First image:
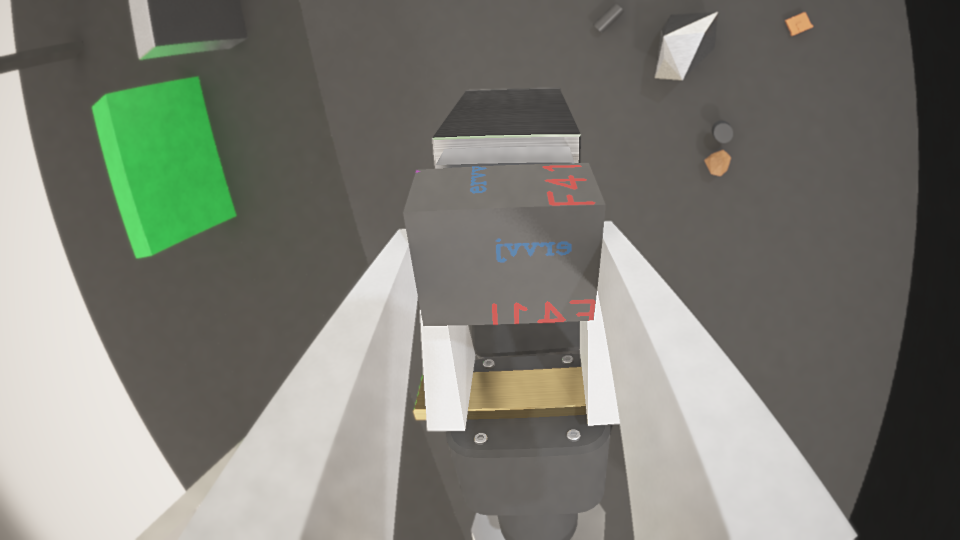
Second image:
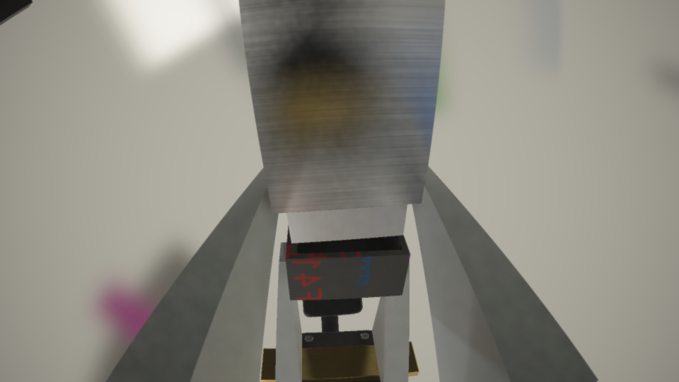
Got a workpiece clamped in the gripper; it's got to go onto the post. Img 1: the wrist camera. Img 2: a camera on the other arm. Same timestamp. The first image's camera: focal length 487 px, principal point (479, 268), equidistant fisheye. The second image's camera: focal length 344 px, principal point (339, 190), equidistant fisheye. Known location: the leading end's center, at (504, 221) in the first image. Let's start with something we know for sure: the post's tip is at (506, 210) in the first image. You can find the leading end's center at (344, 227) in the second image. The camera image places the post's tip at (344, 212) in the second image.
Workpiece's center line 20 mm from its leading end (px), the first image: (506, 268)
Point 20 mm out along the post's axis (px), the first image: (502, 243)
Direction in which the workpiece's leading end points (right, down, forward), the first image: [0.02, -0.60, 0.80]
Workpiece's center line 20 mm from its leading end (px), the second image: (343, 266)
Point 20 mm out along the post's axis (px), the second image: (345, 250)
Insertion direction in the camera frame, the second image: [-0.03, -0.79, -0.62]
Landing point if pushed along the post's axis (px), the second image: (344, 212)
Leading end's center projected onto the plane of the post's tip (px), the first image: (506, 210)

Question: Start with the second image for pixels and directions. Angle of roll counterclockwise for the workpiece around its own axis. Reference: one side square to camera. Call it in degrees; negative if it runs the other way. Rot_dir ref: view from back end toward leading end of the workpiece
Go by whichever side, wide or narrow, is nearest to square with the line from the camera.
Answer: -6

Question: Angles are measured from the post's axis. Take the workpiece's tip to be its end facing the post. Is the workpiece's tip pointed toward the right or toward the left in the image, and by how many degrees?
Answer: Toward the right, 3°

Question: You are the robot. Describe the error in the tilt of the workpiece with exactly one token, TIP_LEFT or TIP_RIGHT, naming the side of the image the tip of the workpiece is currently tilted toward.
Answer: TIP_RIGHT

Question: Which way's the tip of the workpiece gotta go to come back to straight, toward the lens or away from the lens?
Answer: Toward

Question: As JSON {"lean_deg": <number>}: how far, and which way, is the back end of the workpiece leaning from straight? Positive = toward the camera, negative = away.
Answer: {"lean_deg": 7}

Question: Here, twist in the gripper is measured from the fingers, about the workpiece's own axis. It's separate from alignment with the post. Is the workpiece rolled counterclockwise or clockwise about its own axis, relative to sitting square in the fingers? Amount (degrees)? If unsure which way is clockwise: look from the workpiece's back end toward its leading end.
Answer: 0°
